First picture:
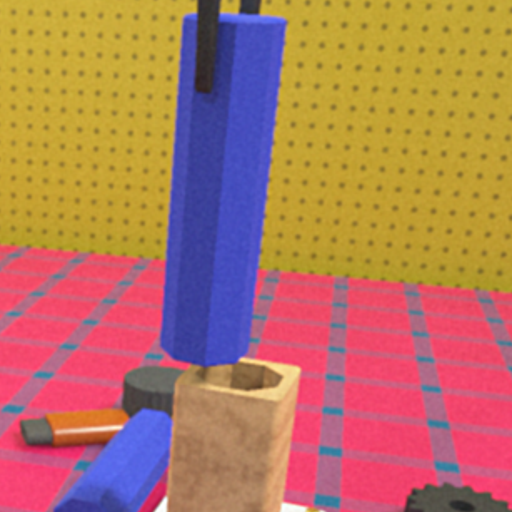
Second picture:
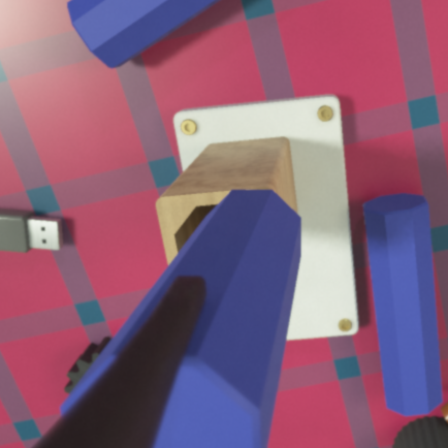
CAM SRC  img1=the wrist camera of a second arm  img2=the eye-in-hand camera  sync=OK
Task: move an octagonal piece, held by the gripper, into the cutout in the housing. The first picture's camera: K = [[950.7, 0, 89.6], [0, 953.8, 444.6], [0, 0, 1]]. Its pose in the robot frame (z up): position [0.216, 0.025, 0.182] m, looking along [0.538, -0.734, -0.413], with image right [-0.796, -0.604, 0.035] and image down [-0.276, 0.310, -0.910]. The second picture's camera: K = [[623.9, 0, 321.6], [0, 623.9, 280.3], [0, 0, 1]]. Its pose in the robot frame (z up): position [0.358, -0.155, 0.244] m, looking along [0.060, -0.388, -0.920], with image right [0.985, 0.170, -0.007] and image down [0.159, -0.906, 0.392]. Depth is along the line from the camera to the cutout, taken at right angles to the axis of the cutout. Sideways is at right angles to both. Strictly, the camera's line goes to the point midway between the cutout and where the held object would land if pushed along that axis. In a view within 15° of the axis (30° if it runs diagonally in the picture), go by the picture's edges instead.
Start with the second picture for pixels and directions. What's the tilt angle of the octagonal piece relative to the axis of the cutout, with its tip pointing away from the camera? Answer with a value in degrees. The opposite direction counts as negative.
2

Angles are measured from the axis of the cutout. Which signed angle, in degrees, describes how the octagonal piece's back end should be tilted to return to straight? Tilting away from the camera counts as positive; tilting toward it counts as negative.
+2°

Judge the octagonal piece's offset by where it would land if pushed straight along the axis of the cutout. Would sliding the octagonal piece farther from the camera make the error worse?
No

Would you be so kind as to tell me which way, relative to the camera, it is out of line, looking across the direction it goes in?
Toward the camera

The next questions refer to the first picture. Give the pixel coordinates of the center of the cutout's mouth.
[239, 375]

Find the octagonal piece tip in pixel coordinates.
[203, 351]

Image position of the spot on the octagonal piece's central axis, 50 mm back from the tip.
[219, 179]

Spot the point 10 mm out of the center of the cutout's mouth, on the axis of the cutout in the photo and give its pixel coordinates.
[242, 343]

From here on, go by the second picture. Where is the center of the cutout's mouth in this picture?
[223, 248]

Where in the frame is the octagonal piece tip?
[254, 235]

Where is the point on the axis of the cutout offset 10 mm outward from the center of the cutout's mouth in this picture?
[217, 261]

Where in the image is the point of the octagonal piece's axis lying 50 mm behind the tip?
[220, 313]

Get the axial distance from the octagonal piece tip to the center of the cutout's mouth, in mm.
7.4 mm

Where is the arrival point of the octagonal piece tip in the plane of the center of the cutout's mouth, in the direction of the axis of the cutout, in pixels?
[257, 226]

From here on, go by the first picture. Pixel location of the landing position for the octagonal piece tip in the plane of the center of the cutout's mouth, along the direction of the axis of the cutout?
[201, 375]

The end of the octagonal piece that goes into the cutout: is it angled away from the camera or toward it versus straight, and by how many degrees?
Away from the camera, 2°

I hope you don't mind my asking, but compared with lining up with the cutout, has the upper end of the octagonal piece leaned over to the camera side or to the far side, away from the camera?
Camera side

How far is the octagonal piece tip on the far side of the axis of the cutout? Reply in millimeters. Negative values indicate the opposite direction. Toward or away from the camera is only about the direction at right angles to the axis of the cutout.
-3.1

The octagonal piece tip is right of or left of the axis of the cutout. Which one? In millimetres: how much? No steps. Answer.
Left, 11.2 mm

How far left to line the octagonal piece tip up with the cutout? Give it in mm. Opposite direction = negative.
-11.2
